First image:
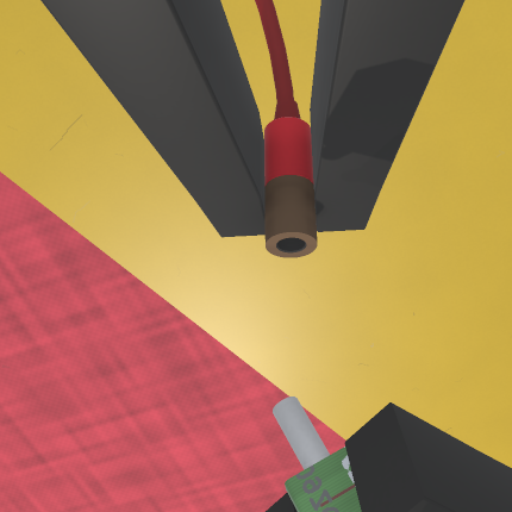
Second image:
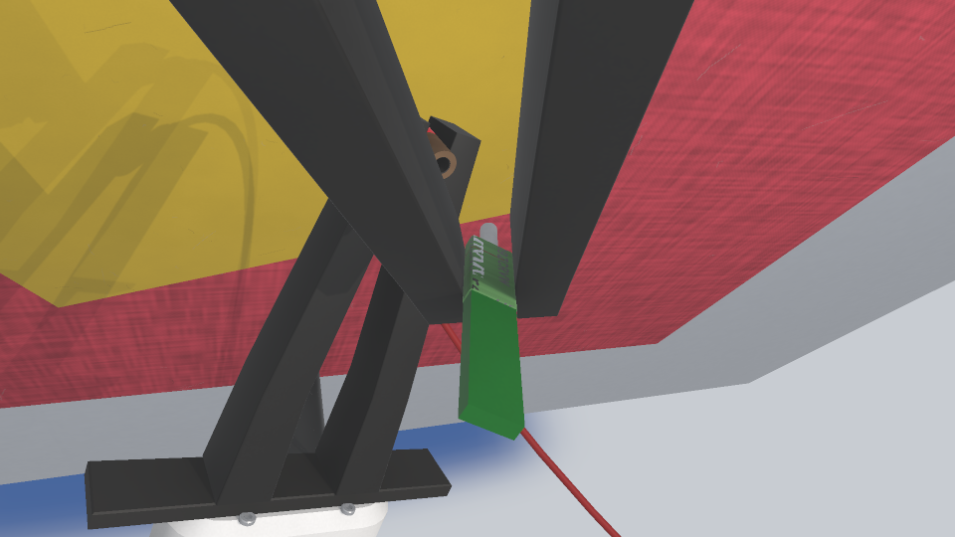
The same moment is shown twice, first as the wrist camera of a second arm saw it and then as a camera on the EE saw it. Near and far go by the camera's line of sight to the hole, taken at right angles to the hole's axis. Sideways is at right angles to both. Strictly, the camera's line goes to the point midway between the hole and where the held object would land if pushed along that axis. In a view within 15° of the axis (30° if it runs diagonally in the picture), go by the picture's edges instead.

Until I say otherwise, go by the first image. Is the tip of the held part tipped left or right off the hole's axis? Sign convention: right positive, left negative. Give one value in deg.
-27
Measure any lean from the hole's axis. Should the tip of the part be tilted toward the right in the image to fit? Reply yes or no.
yes
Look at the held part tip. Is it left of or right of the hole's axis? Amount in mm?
left, 1.7 mm
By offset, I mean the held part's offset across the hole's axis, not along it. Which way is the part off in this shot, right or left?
It's off to the left.
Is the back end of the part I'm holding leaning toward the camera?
Yes.
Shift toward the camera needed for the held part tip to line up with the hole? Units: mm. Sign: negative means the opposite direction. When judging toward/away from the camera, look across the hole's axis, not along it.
-2.2
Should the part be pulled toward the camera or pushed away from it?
pushed
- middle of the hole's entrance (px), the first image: (291, 245)
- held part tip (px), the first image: (284, 404)
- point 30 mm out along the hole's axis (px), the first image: (296, 427)
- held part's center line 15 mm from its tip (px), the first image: (337, 498)
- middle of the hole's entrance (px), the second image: (441, 165)
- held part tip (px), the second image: (488, 229)
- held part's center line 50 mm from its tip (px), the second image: (490, 367)
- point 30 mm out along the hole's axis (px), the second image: (492, 226)
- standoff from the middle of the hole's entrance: 27.4 mm
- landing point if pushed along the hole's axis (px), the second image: (442, 174)
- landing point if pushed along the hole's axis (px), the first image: (280, 239)
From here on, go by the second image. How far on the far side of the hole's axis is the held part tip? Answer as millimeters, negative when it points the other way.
2.4
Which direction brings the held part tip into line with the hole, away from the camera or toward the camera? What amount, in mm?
toward, 2.4 mm
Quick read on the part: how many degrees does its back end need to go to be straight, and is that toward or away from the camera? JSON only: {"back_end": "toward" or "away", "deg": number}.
{"back_end": "away", "deg": 22}
